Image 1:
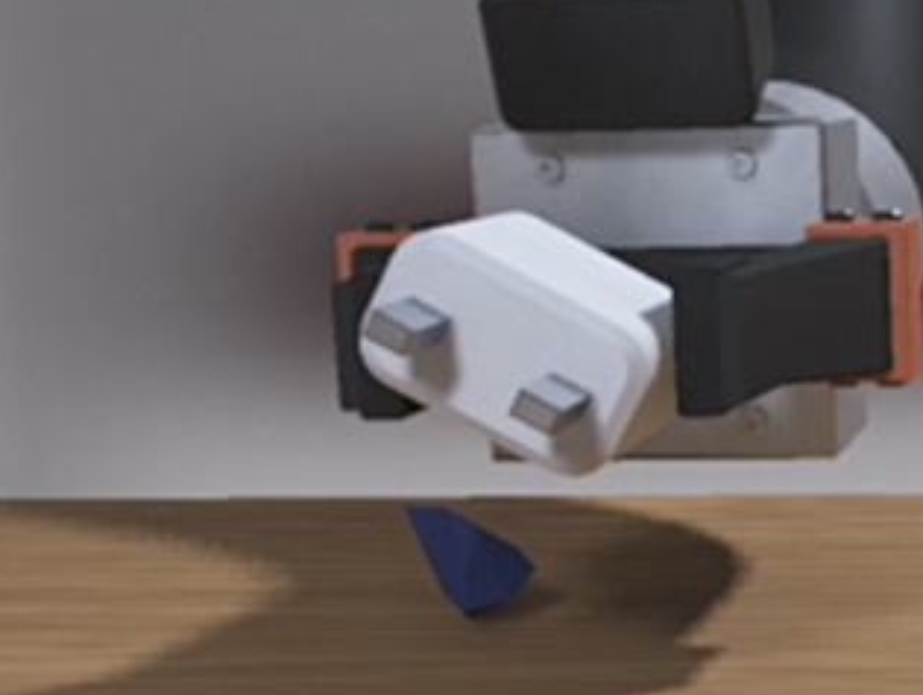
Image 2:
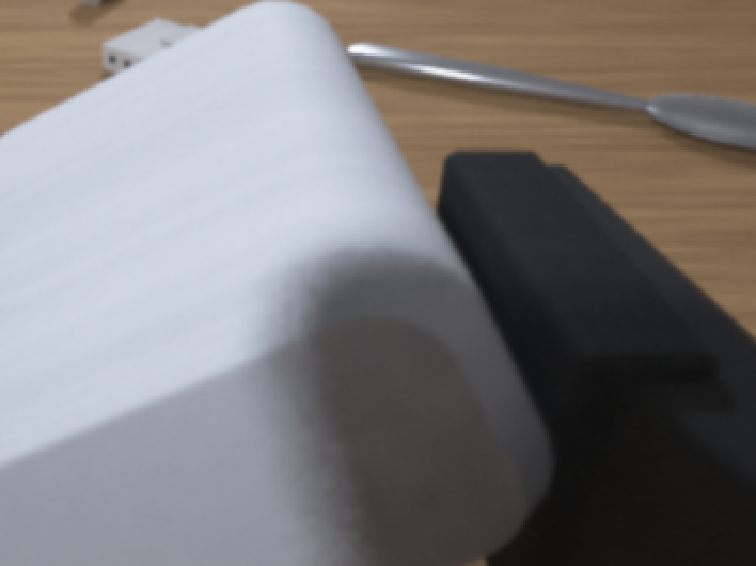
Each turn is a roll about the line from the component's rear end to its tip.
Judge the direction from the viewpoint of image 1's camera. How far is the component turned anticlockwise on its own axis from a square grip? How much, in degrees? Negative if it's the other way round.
-29
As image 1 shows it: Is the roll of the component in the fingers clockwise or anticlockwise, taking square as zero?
Clockwise
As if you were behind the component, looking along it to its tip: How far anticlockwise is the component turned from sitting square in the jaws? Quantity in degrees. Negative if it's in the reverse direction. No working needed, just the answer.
29
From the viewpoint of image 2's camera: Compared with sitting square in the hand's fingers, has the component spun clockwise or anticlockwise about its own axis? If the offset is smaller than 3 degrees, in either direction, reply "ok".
Anticlockwise
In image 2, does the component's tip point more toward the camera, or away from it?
Away
